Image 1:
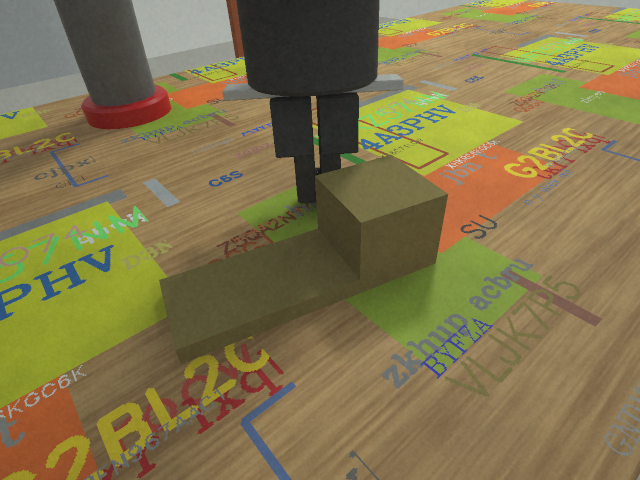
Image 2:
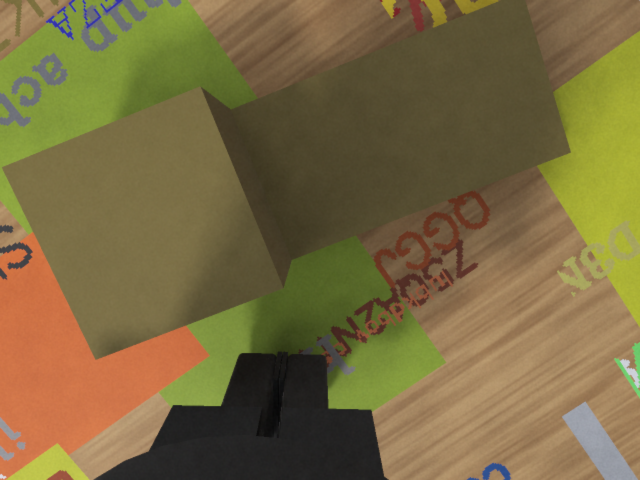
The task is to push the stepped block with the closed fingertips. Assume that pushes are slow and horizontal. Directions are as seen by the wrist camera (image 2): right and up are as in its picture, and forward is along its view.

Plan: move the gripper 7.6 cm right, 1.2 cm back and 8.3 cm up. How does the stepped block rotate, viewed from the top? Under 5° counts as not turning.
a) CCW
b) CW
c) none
a
